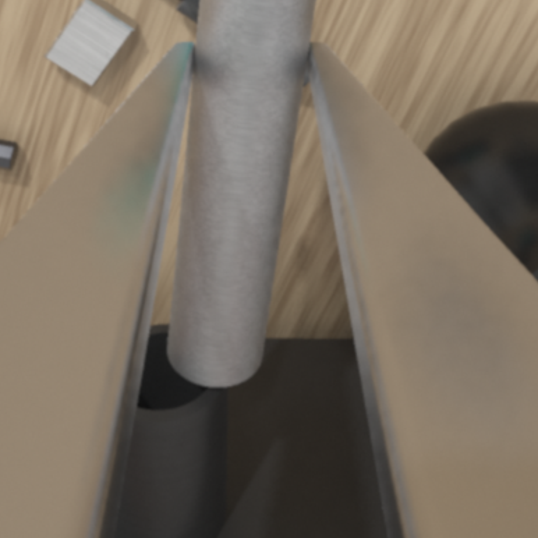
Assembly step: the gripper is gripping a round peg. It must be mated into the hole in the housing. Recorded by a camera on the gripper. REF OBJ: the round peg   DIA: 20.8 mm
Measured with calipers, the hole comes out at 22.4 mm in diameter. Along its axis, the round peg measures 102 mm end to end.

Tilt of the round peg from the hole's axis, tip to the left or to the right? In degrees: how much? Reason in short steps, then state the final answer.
Tip at (215, 350)
50 mm back along its center line: (239, 149)
If it were straight, that would be at (216, 148)
The difference has a component of 23.3 px to the right
At about 5.13 px/mm, that's 23.3 / 5.13 = 4.5 mm
Its rear end leans asin(4.5 / 50) = 5° that way, so its tip points to the left
=> left, 5 deg
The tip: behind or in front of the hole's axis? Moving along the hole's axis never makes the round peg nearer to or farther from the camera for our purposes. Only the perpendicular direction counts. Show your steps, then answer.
Tip at (215, 350), hole at (163, 369)
Gap along the axis ≈ 2.8 mm
Pushed straight in, it lands at (215, 360)
Its miss has a component of 5.9 px away from the viewer
Scale that way ≈ 3.41 px/mm
Offset = 5.9 / 3.41 = 1.7 mm
=> behind
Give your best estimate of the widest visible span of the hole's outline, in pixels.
105 px
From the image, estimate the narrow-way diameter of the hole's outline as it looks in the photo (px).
77 px
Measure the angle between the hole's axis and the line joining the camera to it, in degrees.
46 deg
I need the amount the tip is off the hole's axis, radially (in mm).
11.4 mm
